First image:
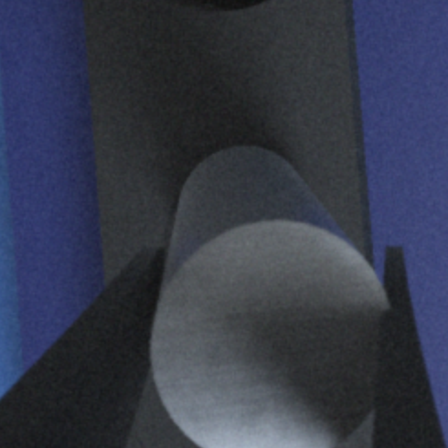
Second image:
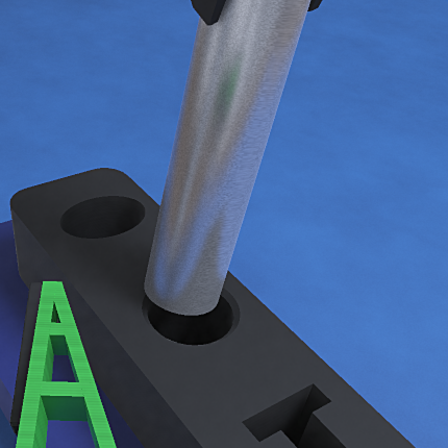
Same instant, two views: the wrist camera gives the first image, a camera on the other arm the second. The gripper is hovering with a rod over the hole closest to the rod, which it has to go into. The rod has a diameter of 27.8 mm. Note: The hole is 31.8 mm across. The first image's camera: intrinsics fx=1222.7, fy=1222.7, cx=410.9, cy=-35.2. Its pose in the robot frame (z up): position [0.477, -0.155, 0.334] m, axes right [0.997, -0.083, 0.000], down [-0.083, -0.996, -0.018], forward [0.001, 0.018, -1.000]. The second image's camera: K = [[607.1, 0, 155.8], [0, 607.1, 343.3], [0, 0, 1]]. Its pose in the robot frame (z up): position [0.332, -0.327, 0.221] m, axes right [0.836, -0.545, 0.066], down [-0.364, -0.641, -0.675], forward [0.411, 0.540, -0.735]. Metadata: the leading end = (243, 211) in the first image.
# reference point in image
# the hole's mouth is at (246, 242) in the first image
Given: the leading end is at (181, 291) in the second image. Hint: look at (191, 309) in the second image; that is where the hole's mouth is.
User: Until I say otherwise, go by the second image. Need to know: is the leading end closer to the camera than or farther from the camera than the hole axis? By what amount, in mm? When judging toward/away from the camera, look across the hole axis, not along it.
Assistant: Farther, 5.8 mm
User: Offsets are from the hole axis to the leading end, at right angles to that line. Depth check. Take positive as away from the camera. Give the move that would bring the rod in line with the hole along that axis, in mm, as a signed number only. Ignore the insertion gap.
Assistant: -5.8
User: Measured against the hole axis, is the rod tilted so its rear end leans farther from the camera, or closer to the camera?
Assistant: Farther
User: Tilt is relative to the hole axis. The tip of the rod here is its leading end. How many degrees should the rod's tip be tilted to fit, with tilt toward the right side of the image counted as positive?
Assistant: 6°
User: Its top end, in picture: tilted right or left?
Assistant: right
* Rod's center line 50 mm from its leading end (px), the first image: (251, 246)
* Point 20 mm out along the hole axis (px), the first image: (232, 263)
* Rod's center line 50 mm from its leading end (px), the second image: (214, 163)
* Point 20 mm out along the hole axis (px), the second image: (197, 266)
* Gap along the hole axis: 2.5 mm
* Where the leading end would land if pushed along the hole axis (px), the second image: (180, 296)
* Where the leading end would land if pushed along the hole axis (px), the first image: (245, 208)
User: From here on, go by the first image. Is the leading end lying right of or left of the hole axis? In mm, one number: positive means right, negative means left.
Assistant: -0.2
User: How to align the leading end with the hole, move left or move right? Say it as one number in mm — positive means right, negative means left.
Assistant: 0.2
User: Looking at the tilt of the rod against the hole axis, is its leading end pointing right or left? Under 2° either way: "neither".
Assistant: Left
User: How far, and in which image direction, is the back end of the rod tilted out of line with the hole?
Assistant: 9° to the right
